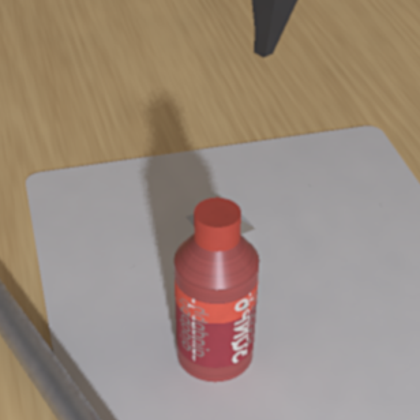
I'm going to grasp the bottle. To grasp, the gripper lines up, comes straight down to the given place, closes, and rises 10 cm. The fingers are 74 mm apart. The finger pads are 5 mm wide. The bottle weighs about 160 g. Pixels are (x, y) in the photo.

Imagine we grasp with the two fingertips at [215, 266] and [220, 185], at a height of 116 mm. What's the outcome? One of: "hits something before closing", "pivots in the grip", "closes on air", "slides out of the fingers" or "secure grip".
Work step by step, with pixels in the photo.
Way in: clear.
The fingers overlap it by 10 mm from their tips.
Width at the pads: 27 mm
Once gripped, the pads press on it head-on.
Weight: about 160 g
Center of mass: [215, 298], 1 mm horizontally from the middle of where it's gripped
The pads can hold that.
Answer: secure grip
